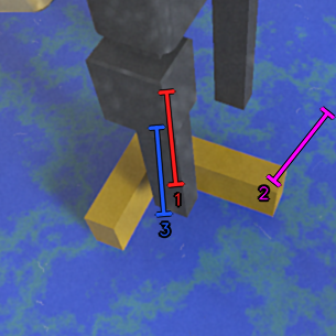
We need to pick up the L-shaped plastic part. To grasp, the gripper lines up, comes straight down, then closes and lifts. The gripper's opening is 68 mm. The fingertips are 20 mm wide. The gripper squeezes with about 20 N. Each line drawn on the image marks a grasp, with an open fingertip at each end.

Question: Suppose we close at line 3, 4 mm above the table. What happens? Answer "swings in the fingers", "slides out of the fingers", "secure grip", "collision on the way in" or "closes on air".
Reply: secure grip
